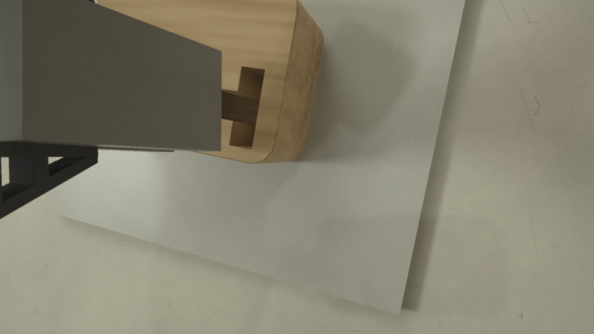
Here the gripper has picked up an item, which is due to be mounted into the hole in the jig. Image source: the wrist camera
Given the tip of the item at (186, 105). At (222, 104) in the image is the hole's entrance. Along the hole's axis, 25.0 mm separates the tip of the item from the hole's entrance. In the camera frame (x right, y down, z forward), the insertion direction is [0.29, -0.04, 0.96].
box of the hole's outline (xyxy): [183, 61, 264, 148]
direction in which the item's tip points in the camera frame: [0.51, 0.00, 0.86]
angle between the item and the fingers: 13°
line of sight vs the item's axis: 48°
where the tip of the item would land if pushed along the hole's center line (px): (224, 113)
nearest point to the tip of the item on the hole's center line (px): (184, 93)
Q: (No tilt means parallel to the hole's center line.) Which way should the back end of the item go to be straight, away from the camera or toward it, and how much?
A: Toward the camera, 14 degrees.
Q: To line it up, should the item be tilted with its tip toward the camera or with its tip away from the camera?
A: Tilt it 14° with its tip away from the camera.
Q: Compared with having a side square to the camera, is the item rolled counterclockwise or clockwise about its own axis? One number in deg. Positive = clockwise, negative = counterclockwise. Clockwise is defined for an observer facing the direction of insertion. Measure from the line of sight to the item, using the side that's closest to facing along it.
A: -11
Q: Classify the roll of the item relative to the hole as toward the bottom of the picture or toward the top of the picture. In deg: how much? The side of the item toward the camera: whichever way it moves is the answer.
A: up, 11°
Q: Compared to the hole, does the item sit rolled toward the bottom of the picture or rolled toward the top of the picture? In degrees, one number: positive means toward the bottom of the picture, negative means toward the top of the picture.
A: -11
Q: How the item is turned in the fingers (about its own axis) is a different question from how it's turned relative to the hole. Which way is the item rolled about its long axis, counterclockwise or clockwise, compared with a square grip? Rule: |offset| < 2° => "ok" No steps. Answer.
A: ok
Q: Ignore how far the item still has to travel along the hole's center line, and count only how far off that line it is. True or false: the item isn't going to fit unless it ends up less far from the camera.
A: False
